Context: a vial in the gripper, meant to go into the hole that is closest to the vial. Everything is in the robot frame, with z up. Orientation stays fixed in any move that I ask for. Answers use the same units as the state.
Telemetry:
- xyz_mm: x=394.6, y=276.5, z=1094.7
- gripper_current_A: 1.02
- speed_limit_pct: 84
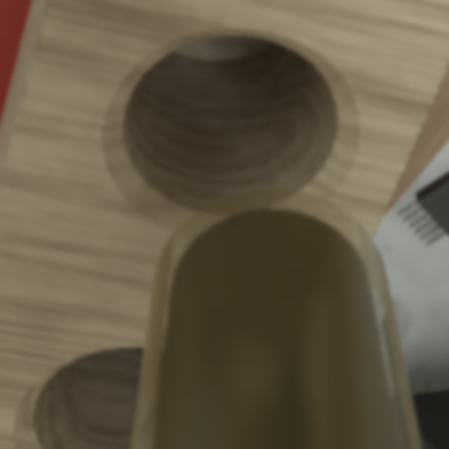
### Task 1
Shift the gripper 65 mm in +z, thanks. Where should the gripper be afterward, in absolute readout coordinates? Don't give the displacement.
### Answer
x=394.6, y=276.5, z=1159.7
